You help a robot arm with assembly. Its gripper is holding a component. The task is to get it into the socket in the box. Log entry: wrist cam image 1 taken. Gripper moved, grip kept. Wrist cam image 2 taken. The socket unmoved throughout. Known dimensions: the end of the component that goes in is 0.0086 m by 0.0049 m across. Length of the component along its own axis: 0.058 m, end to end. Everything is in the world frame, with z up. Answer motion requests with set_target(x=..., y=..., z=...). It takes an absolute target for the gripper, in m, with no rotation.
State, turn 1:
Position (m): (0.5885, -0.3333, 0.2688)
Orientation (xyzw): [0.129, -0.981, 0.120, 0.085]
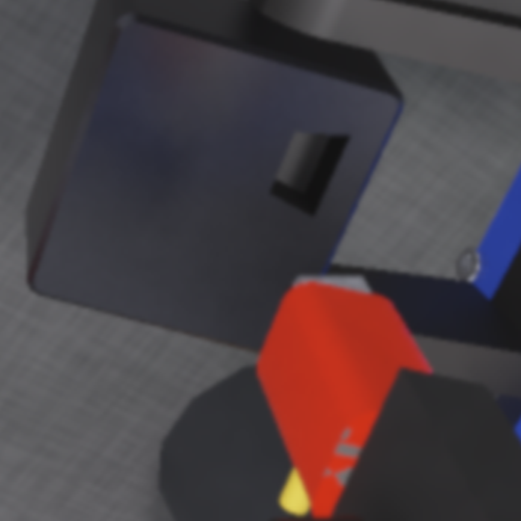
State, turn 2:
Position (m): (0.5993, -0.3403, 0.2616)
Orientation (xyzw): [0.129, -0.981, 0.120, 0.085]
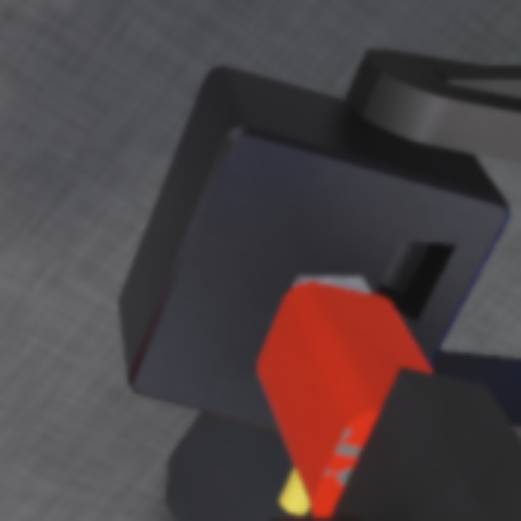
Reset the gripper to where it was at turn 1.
set_target(x=0.5885, y=-0.3333, z=0.2688)
